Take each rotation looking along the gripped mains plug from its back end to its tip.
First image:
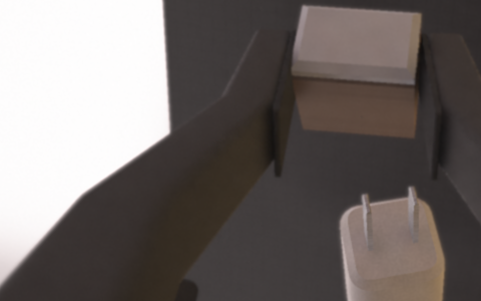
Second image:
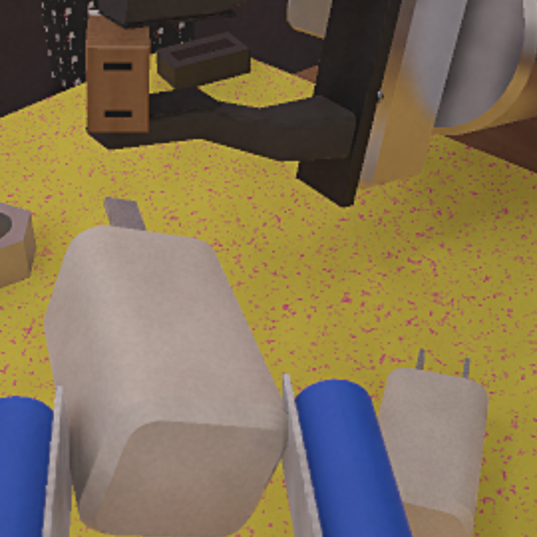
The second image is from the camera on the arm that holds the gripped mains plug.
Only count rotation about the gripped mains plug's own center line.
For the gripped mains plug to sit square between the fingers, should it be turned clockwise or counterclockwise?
counterclockwise
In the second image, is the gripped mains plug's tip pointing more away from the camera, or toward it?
away
